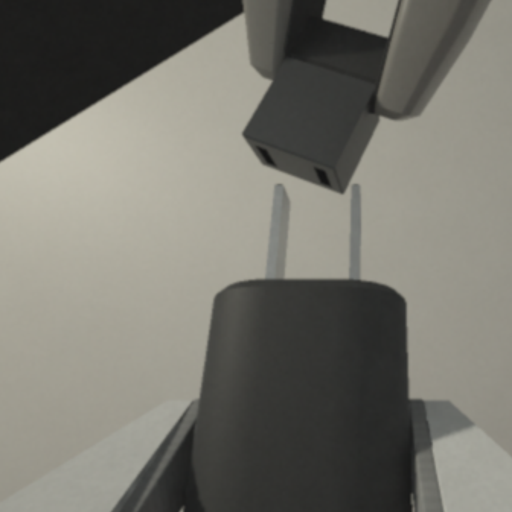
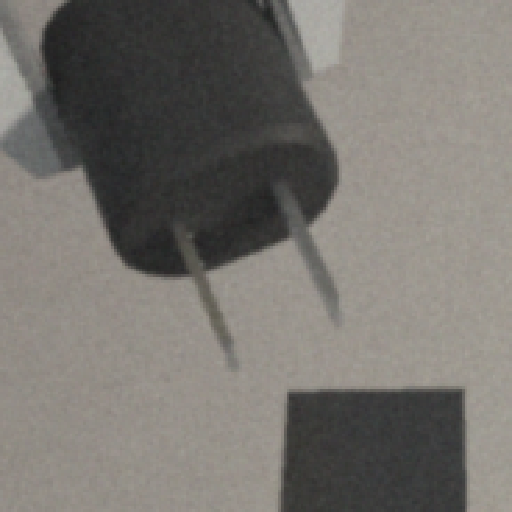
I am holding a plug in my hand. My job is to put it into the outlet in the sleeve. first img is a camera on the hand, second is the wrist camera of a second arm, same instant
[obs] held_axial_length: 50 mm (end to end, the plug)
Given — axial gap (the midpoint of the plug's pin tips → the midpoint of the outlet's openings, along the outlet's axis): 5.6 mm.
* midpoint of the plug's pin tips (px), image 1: [319, 192]
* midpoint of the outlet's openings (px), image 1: [294, 166]
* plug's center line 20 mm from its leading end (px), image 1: [313, 306]
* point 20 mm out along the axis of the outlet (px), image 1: [246, 256]
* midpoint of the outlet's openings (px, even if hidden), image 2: [378, 412]
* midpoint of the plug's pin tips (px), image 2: [286, 337]
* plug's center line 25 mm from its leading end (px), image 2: [213, 171]
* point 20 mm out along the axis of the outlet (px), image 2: [380, 269]
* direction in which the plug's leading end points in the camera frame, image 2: [0.42, 0.79, -0.46]
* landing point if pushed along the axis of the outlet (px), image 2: [283, 380]
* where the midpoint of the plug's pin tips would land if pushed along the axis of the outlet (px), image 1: [333, 164]

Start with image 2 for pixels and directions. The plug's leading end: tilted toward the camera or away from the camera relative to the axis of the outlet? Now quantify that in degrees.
away, 1°

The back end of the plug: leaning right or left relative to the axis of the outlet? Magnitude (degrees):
left, 24°

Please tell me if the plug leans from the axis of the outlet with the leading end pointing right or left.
right

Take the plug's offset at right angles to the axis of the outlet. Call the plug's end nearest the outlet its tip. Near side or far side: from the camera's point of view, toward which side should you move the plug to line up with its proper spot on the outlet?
Far side

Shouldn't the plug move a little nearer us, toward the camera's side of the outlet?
No

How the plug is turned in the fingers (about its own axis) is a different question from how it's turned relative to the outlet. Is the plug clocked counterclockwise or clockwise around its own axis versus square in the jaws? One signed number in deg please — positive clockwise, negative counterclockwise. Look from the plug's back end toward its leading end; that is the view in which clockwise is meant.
0

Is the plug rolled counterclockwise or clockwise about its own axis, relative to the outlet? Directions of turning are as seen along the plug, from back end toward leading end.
clockwise
